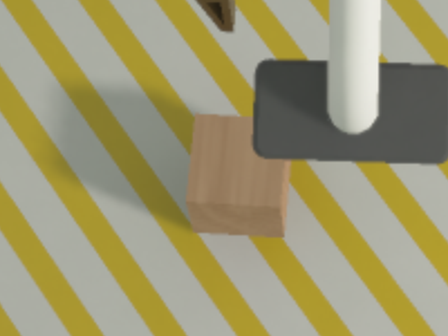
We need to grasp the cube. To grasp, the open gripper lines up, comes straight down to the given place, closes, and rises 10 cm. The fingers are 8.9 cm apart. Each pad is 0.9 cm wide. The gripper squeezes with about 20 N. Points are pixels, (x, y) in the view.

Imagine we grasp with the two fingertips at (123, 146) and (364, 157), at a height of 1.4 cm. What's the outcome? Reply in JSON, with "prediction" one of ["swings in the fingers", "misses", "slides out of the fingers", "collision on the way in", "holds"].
{"prediction": "holds"}
